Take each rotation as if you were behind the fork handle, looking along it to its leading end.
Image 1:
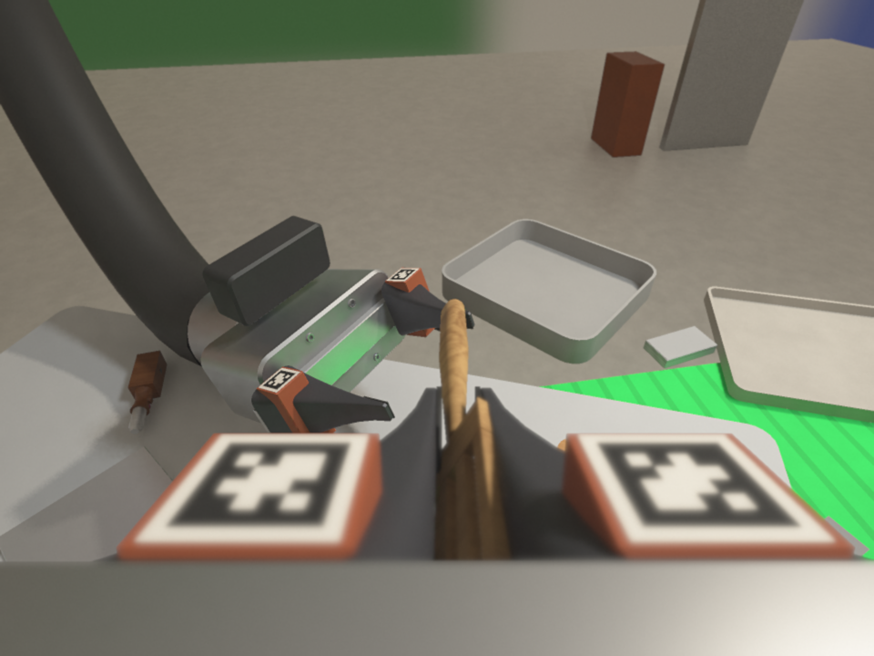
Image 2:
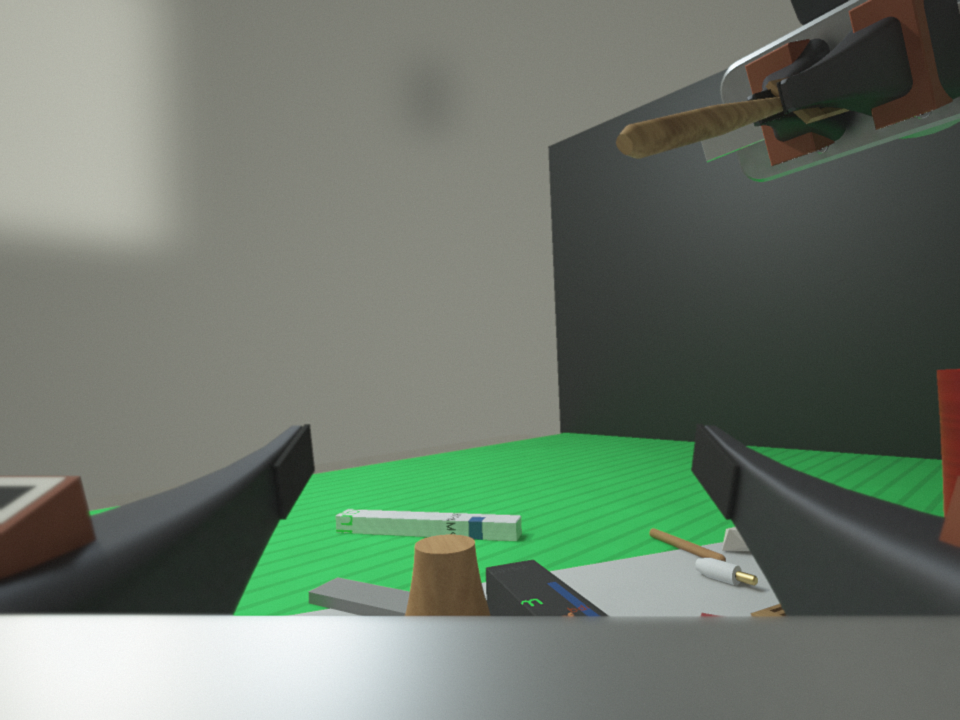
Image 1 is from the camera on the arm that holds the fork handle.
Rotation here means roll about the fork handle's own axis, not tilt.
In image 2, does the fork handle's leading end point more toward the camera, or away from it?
toward
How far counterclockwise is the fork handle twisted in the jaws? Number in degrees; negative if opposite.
-30
